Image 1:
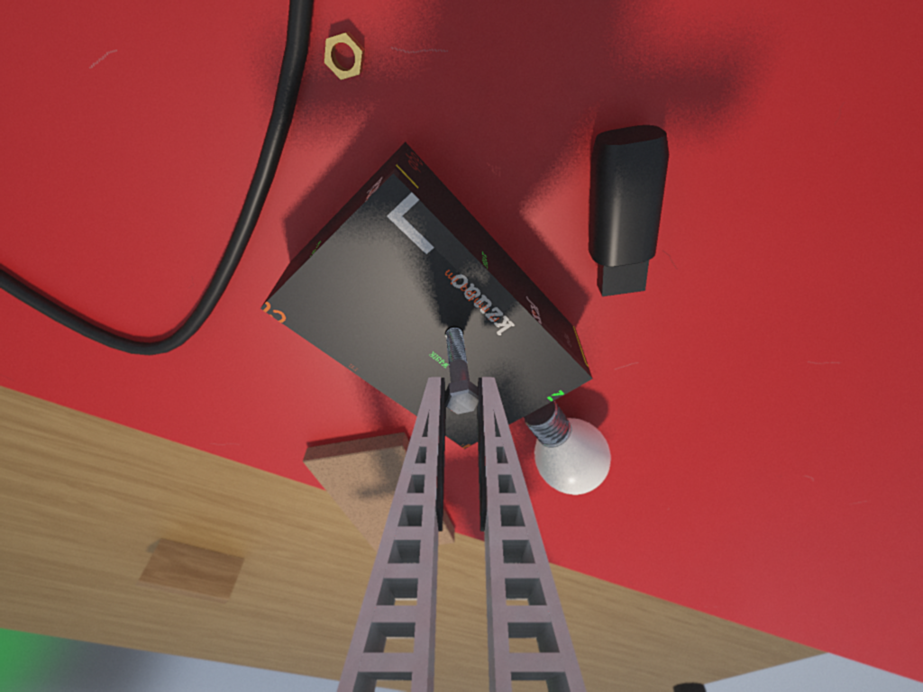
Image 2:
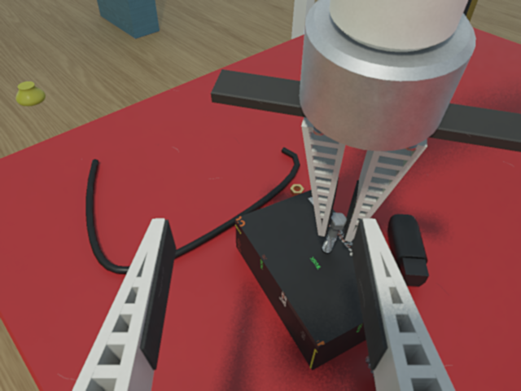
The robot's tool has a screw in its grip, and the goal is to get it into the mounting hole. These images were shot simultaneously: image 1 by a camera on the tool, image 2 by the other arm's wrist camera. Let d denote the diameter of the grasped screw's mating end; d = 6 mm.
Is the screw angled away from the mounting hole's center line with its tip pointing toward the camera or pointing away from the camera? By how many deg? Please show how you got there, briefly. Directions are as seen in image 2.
Tip at (326, 248)
30 mm back along its center line: (338, 219)
If it were straight, that would be at (333, 217)
The difference has a component of 1.0 px toward the camera
At about 1.26 px/mm, that's 1.0 / 1.26 = 0.8 mm
Its back end leans asin(0.8 / 30) = 2° that way, so its tip points away from the camera
=> away, 2 degrees
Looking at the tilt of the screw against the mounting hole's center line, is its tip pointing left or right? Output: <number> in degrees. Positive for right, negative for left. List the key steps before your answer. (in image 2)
Tip at (326, 248)
30 mm back along its center line: (338, 219)
If it were straight, that would be at (333, 217)
The difference has a component of 4.9 px right
At about 1.74 px/mm, that's 4.9 / 1.74 = 2.8 mm
Its back end leans asin(2.8 / 30) = 5° that way, so its tip points left
=> -5
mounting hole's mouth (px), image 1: (454, 333)
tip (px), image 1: (454, 333)
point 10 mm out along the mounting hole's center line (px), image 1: (453, 352)
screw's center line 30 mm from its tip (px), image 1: (462, 400)
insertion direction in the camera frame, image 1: [0.00, -0.64, 0.77]
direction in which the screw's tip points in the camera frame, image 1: [-0.09, -0.66, 0.75]
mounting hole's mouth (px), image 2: (326, 249)
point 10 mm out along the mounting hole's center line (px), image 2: (328, 239)
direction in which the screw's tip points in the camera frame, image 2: [-0.11, 0.67, 0.73]
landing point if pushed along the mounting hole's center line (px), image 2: (326, 249)
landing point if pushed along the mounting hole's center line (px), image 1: (454, 333)
